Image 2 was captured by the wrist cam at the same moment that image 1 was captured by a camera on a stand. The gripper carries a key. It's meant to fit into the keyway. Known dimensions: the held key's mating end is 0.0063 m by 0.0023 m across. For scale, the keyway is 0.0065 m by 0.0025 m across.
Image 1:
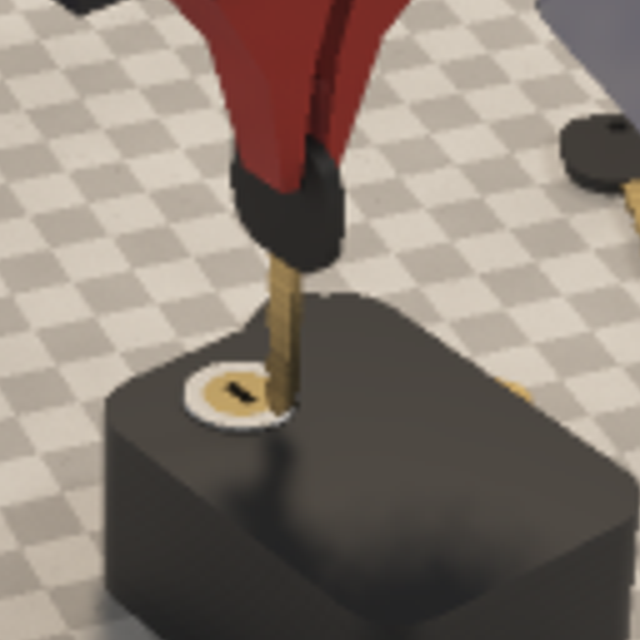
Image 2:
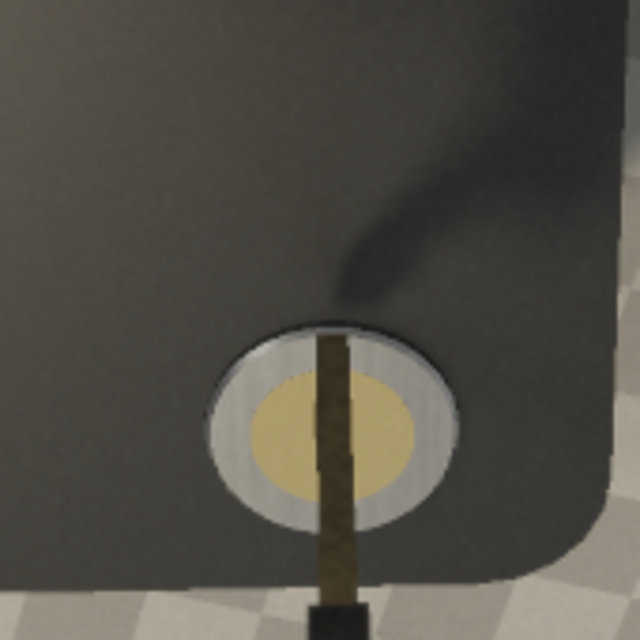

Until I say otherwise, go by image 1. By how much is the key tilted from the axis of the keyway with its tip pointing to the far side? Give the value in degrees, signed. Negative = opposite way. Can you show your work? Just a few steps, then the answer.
If it were straight, the key would be seen about 54° from end-on
It's seen about 54° from end-on
Its tail end leans 54 - 54 = 0°
=> 0
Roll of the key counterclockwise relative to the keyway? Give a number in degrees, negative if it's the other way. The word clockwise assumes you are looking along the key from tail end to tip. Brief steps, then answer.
Across its tip, its midline runs from (274, 414) to (285, 409)
Matched to the keyway, that would run from (274, 414) to (285, 409)
So it's rolled about 0°
=> 0
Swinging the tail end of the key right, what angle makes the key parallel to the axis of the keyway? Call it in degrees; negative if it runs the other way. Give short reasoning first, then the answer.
Tip at (279, 412)
30 mm back along its center line: (285, 257)
If it were straight, that would be at (285, 257)
The difference has a component of 0.0 px left
At about 6.44 px/mm, that's 0.0 / 6.44 = 0.0 mm
Its tail end leans asin(0.0 / 30) = 0° that way
=> 0
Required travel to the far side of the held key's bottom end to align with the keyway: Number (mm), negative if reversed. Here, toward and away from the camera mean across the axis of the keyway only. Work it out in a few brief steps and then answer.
Image 1: tip at (279, 412), keyway at (240, 393)
Image 2: tip at (332, 344), keyway at (332, 436)
Let g be the gap along the axis, d the offset away from image 1's camera, and s the offset to the right in image 1
s ≈ 6.3 mm
In image 1 it looks -2.8 mm out along the axis: 0.81 g + 0.59 d = -2.8
In image 2 it looks 0.2 mm across the axis (right is positive): -0.64 d - 0.77 s = 0.2
Solving: g = 2.3 mm, d = -7.9 mm
=> 7.9
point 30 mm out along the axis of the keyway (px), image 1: (244, 240)
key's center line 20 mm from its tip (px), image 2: (337, 557)
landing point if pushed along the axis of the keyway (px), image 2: (331, 324)
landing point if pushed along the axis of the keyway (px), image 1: (279, 423)
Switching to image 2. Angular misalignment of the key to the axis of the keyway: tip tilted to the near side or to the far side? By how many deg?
0°
